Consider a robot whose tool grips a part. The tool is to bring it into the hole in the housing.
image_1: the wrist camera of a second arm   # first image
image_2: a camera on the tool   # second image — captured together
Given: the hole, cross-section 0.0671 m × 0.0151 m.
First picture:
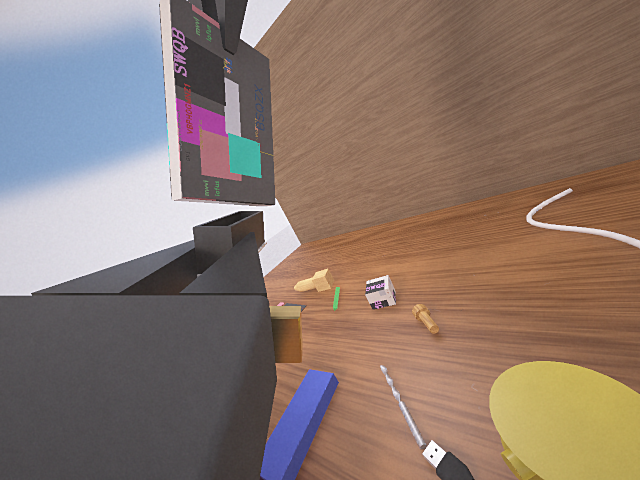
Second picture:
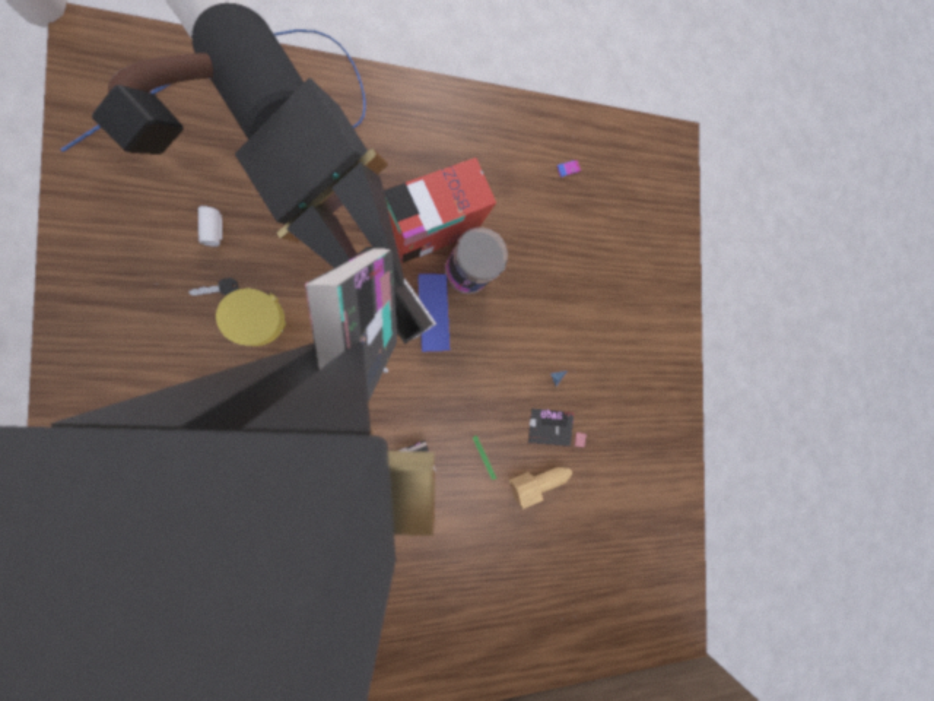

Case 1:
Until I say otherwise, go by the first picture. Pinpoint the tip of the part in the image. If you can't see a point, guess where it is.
(230, 203)

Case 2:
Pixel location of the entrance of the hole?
(235, 217)

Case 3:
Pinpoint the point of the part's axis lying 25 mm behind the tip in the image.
(228, 164)

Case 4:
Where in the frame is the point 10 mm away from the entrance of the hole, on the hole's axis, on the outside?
(234, 201)

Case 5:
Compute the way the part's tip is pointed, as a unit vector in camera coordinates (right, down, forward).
[0.03, 1.00, 0.05]

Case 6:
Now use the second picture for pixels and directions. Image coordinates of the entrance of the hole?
(386, 297)

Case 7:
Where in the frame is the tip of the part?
(385, 297)

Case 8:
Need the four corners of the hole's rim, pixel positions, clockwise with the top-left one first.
(350, 263), (365, 251), (421, 329), (405, 340)

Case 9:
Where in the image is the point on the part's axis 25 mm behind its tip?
(377, 307)

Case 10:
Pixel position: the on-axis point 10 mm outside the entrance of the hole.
(381, 298)

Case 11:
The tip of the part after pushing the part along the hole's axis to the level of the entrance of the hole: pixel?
(389, 296)

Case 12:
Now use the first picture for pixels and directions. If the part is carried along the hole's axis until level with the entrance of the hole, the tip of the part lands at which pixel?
(232, 216)

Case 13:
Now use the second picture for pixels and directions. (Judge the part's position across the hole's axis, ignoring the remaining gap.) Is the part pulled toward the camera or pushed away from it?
pulled

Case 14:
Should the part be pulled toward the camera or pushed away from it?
pushed

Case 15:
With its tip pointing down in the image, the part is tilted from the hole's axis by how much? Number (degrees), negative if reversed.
-10

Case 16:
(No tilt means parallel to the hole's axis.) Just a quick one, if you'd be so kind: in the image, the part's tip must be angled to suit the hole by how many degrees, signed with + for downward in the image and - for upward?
+10°

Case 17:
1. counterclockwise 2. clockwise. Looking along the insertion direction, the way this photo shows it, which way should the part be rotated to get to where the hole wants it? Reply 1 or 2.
1

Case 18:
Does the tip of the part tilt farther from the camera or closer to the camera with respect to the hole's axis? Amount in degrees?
5° farther

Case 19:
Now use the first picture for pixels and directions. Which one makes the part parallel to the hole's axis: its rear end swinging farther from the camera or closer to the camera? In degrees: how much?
11° closer

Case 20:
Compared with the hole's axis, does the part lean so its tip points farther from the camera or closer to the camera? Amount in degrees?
11° closer
